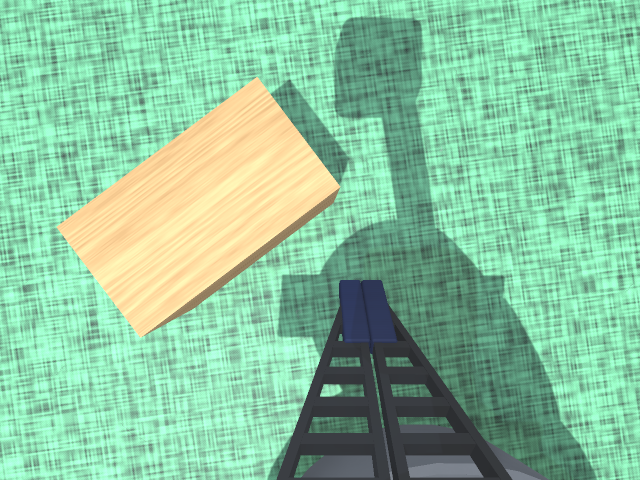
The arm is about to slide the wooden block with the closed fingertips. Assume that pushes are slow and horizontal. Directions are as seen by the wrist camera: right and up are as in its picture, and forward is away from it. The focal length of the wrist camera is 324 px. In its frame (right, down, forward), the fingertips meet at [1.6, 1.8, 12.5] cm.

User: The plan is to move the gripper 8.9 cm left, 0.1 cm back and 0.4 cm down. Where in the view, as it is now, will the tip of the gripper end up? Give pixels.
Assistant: [128, 297]

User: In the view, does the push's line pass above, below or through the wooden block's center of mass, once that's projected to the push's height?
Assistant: Below it

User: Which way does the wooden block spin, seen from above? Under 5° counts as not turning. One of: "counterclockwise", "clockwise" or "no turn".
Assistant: clockwise
